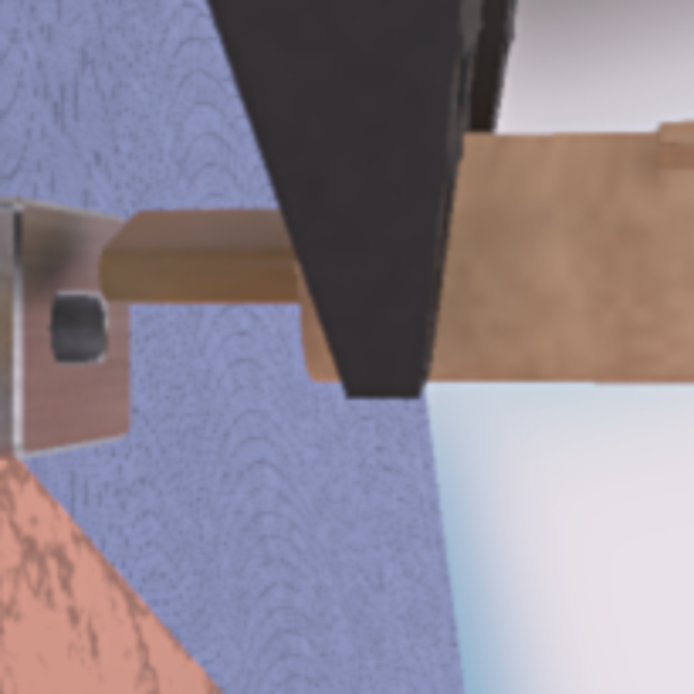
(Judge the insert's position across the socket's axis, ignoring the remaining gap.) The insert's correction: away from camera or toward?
Toward the camera.
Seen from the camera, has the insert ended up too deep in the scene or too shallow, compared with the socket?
Too deep
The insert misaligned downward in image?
No
